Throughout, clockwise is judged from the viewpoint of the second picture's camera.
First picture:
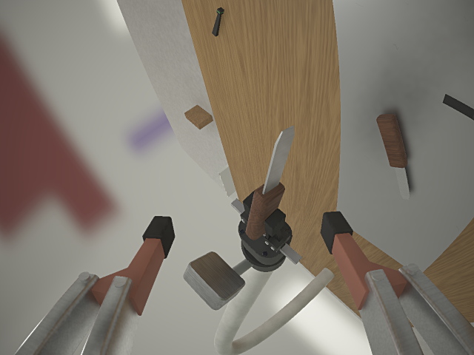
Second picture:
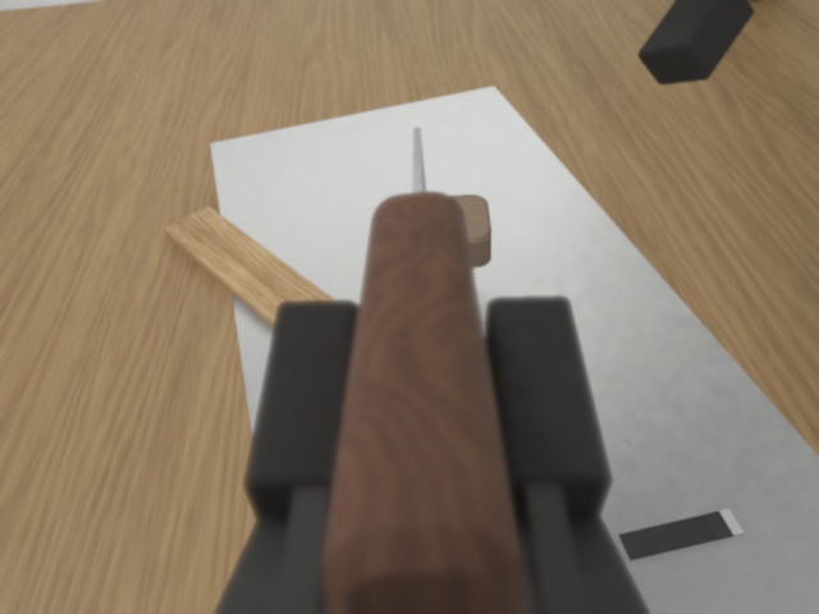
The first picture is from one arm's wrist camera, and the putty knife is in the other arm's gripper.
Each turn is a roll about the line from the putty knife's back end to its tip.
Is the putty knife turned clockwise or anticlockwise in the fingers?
anticlockwise
